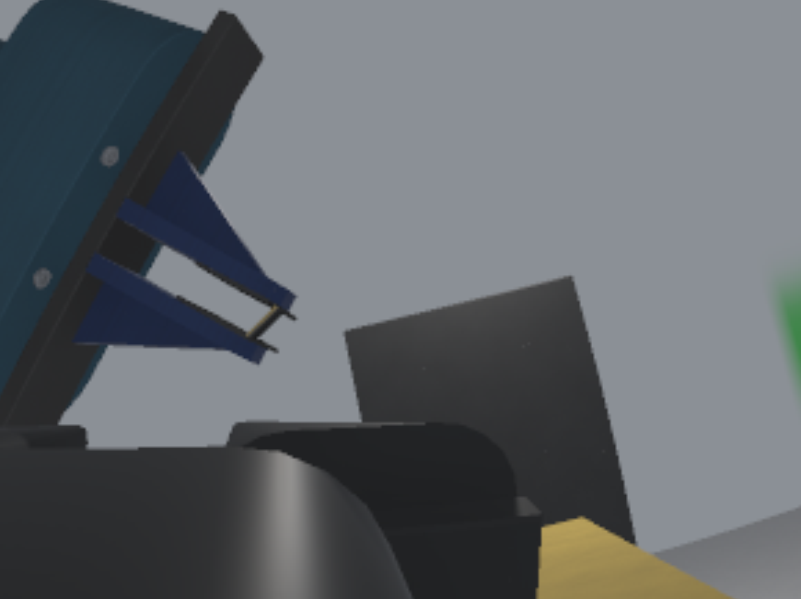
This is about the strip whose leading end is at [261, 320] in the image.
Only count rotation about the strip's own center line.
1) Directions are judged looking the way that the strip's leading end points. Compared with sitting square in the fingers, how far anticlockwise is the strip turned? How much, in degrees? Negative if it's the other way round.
17
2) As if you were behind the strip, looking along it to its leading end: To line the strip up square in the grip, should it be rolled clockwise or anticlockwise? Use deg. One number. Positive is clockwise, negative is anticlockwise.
17
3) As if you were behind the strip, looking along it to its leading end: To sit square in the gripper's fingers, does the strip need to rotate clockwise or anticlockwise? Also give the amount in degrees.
17° clockwise
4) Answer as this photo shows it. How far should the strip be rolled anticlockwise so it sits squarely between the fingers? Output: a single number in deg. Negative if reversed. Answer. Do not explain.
17
